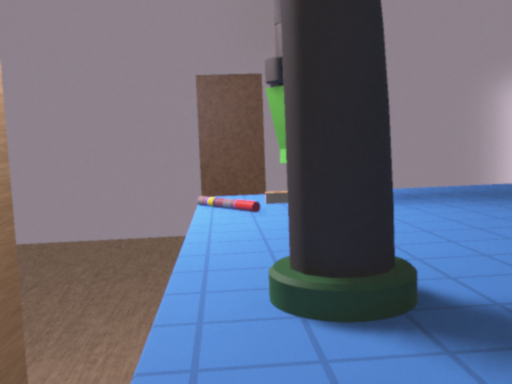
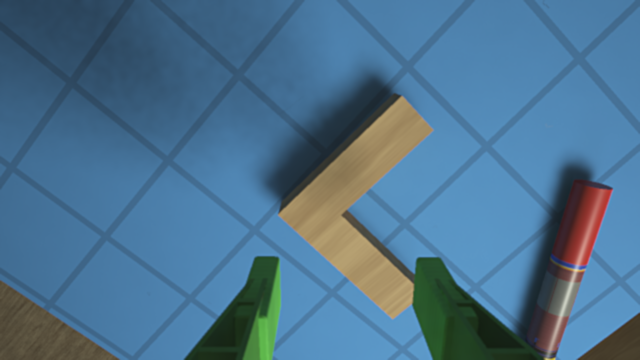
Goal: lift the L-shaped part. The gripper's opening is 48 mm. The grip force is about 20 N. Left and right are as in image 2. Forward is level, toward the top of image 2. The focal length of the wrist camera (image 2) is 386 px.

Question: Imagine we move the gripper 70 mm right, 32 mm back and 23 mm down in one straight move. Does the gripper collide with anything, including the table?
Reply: No

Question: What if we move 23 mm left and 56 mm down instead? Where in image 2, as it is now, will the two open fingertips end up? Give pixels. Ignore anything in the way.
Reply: [246, 221] and [342, 221]

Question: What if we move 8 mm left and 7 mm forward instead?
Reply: [258, 264] and [393, 265]

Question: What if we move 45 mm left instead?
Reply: [155, 281] and [288, 282]

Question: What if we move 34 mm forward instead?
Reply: [277, 193] and [420, 194]
